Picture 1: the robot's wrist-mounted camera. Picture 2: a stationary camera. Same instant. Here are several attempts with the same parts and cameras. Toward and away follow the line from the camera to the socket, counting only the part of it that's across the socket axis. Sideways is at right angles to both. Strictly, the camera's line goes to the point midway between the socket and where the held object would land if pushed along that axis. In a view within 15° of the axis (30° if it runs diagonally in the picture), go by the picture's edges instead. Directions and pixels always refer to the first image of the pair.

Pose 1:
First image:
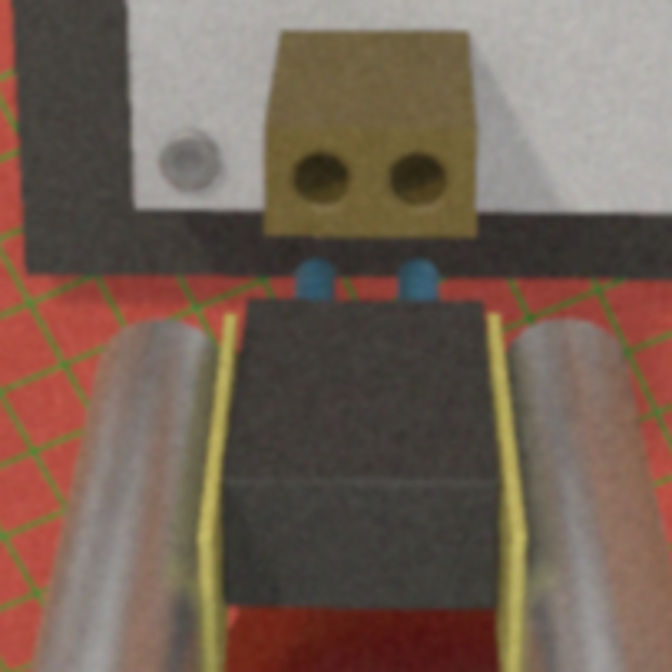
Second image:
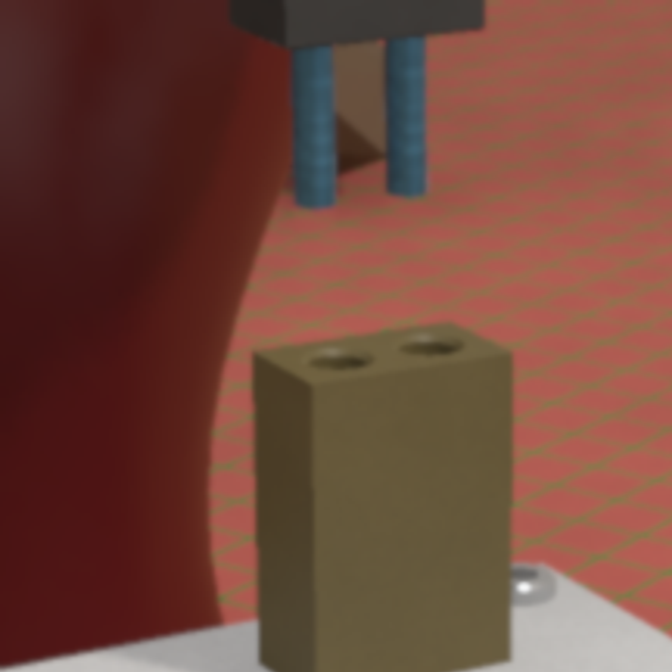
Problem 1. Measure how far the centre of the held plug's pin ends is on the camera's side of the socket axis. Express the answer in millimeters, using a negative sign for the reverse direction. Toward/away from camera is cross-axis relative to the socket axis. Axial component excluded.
-3
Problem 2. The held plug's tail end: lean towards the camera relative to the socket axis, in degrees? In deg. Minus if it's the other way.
0
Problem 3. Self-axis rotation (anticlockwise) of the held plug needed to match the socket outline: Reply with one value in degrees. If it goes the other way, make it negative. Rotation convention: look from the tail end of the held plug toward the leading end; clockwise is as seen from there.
0
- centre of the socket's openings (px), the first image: x=370, y=182
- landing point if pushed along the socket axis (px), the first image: x=369, y=220
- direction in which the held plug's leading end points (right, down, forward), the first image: [0.01, -0.30, 0.95]
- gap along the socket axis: 11 mm

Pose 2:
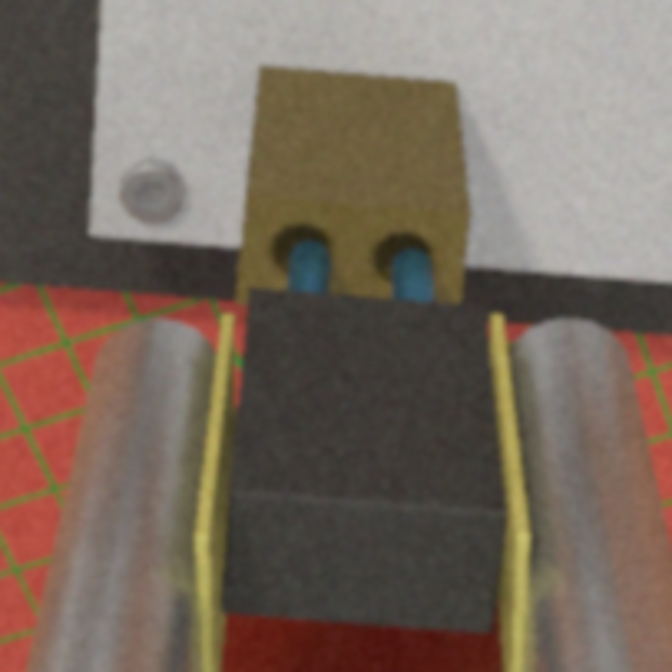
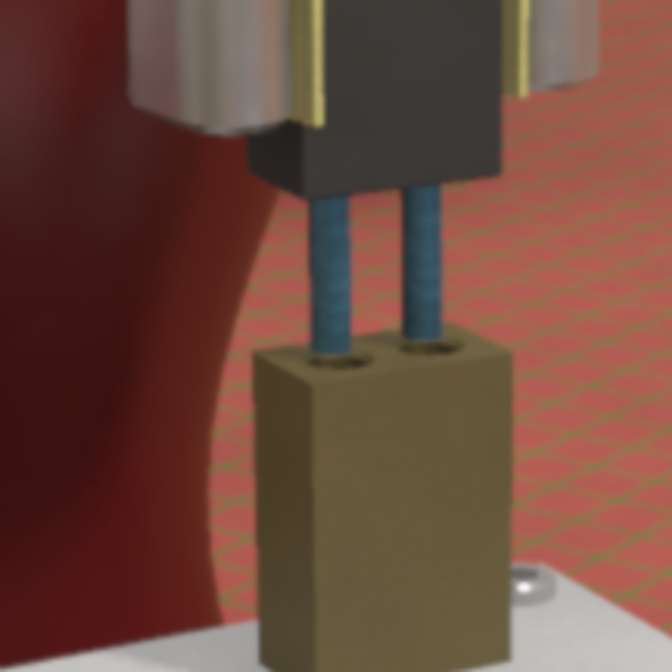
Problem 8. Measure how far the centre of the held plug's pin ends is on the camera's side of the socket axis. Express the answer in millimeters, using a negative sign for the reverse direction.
0
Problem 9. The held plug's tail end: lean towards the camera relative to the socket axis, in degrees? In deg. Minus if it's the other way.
0
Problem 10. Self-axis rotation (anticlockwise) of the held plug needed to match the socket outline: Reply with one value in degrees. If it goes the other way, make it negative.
0
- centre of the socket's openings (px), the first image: x=352, y=259
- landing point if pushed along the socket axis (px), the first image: x=361, y=257
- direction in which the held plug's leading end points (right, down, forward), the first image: [0.00, -0.37, 0.93]
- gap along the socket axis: 1 mm

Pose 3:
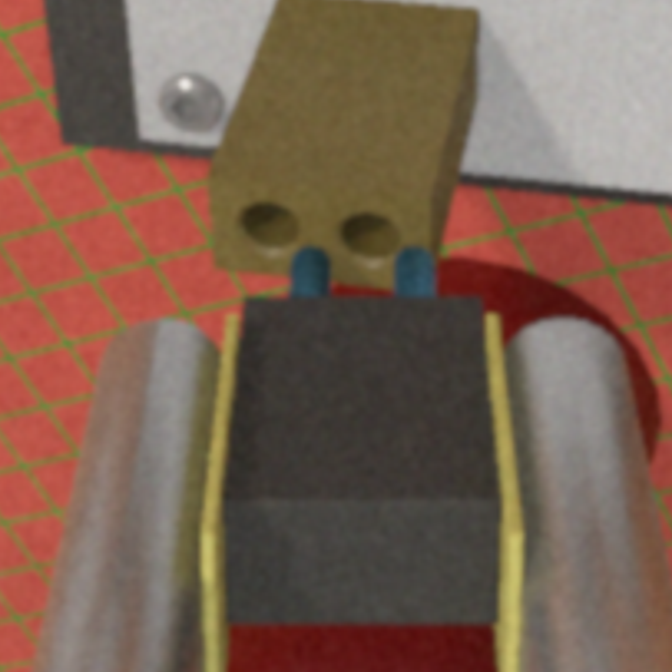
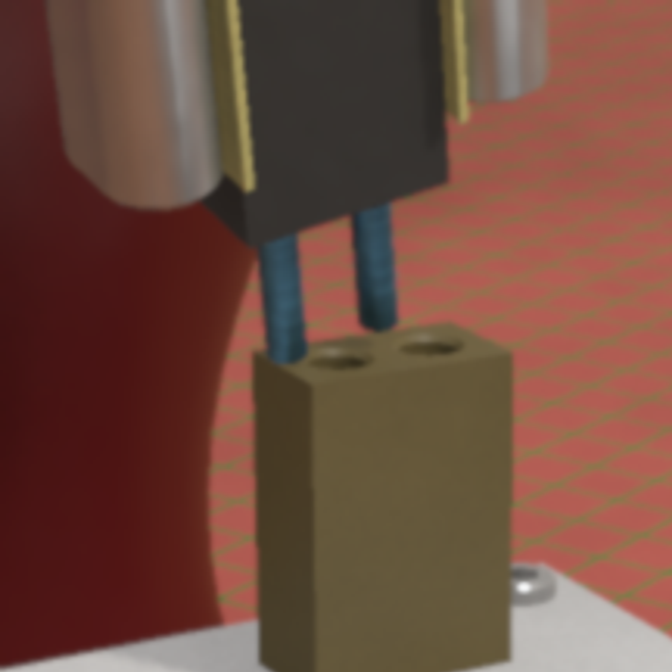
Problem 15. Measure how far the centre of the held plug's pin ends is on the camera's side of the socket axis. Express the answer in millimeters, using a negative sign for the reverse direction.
0
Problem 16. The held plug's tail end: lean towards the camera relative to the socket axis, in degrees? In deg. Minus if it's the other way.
+16
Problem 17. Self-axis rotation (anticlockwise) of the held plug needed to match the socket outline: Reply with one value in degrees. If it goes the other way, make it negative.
0
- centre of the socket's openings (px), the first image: x=319, y=234
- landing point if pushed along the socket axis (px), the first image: x=365, y=252
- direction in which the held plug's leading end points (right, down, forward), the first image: [0.00, -0.36, 0.93]
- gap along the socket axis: 1 mm

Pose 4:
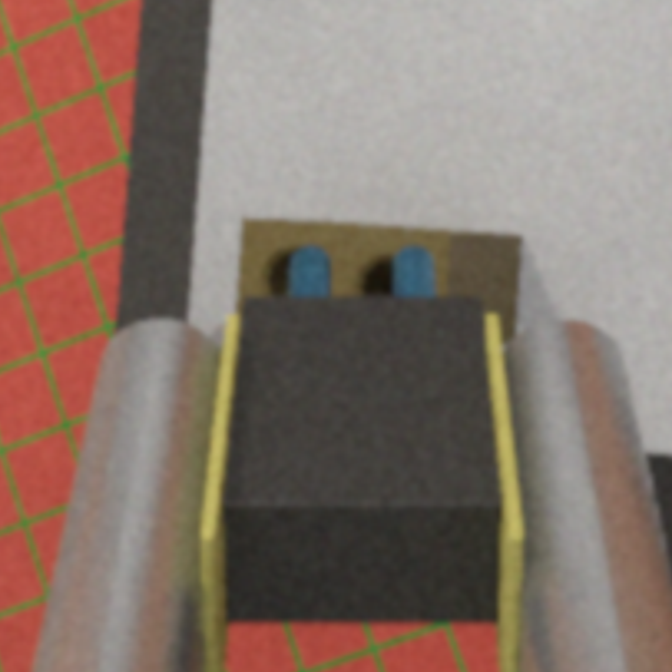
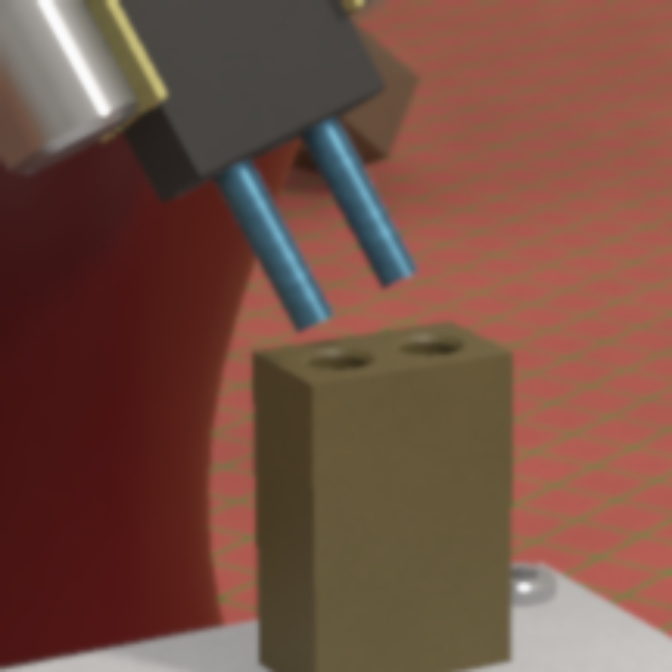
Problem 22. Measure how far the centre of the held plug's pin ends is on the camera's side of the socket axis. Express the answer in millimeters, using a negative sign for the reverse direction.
+3
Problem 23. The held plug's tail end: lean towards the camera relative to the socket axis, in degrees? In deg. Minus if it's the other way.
+16
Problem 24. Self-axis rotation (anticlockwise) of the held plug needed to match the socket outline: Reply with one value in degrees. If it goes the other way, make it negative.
0
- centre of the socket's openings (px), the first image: x=340, y=285
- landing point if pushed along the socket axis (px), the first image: x=380, y=263
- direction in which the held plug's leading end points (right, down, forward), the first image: [0.00, -0.36, 0.93]
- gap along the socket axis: 5 mm

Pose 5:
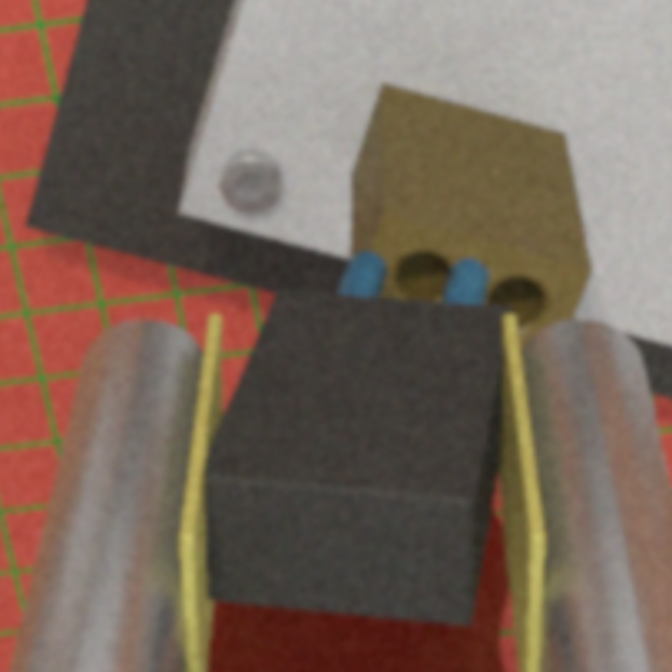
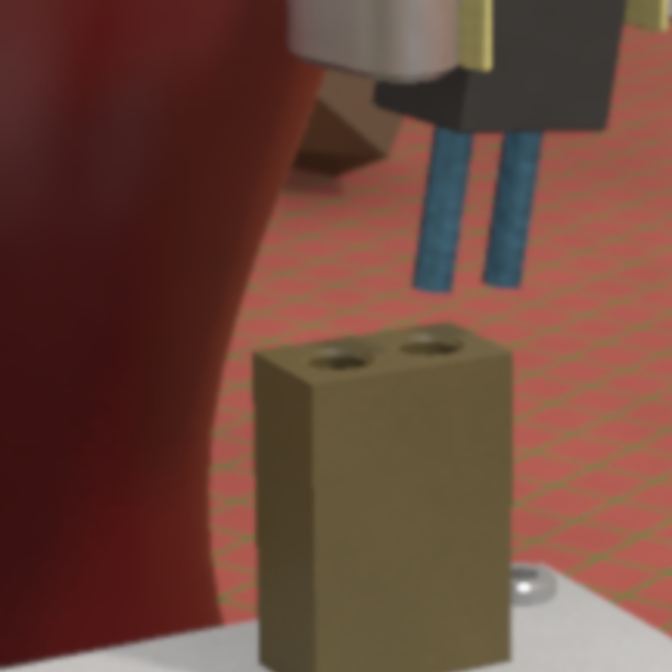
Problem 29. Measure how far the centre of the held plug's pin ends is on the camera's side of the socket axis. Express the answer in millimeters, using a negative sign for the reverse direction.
+5
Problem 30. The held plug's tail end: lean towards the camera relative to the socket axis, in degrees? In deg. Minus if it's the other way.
+3
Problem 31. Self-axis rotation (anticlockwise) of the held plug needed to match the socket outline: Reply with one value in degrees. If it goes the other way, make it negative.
-17
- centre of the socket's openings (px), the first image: x=470, y=292
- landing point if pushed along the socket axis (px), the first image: x=416, y=241
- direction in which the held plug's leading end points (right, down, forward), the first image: [0.16, -0.33, 0.93]
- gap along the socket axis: 5 mm

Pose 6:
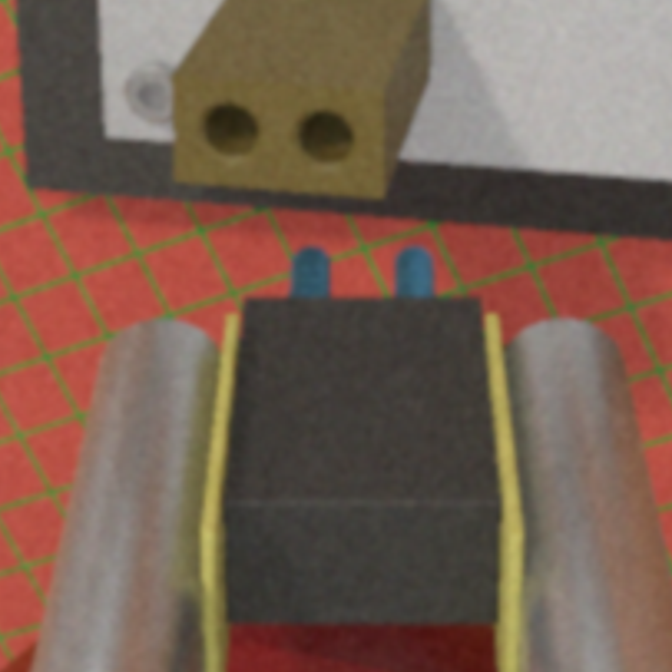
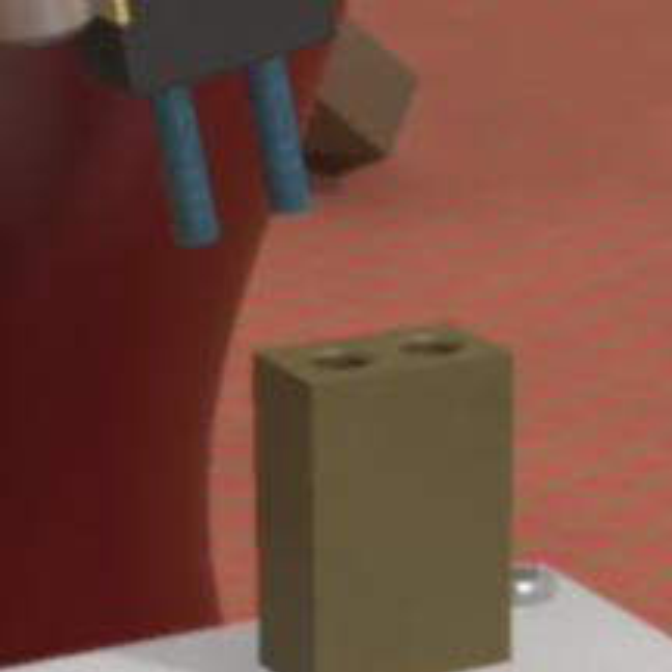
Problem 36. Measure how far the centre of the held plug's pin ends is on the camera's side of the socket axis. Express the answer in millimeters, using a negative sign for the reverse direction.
-2
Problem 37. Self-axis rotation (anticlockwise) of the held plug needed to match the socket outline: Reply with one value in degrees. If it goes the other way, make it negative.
0
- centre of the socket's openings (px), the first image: x=277, y=136
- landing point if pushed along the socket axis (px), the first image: x=384, y=207
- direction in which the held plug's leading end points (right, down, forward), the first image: [0.00, -0.36, 0.93]
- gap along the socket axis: 10 mm
